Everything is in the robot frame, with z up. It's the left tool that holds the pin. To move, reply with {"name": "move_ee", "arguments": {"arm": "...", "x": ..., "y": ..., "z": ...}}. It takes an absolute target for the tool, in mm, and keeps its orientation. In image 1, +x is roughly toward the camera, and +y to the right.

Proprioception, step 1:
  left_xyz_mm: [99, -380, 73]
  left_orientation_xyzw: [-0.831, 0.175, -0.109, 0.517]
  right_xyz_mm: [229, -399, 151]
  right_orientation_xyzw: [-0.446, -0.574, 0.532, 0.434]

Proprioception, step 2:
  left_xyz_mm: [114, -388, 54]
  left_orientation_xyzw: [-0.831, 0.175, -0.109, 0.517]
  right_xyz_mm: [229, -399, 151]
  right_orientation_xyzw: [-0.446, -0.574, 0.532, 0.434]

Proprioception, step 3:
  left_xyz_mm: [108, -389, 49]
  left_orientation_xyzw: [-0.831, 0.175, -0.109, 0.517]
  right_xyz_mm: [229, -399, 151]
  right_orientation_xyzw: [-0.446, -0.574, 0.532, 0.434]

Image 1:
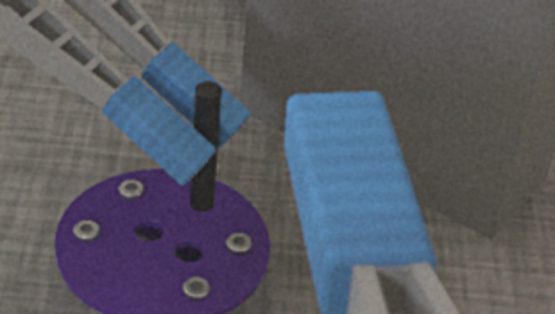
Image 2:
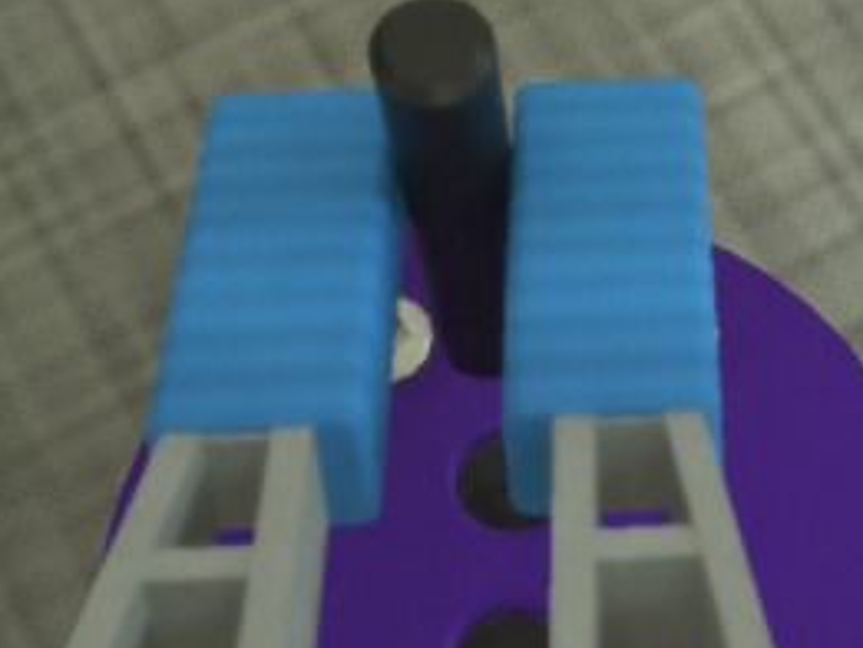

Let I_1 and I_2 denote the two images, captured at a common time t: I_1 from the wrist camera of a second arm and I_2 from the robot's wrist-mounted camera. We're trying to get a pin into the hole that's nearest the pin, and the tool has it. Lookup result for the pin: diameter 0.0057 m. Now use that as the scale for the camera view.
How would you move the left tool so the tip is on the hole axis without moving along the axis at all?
{"name": "move_ee", "arguments": {"arm": "left", "x": 107, "y": -391, "z": 49}}
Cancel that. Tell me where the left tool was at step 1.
[99, -380, 73]
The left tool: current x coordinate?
108 mm
